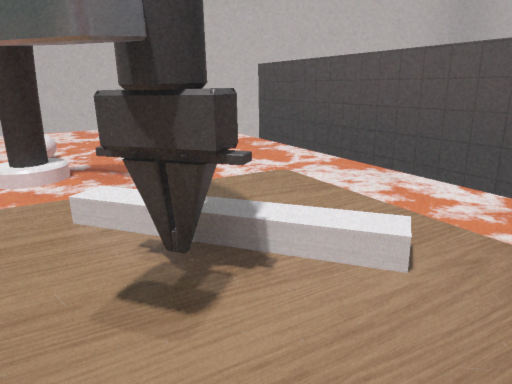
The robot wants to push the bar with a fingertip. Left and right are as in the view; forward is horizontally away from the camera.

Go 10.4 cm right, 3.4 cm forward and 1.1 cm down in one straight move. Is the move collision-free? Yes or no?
No
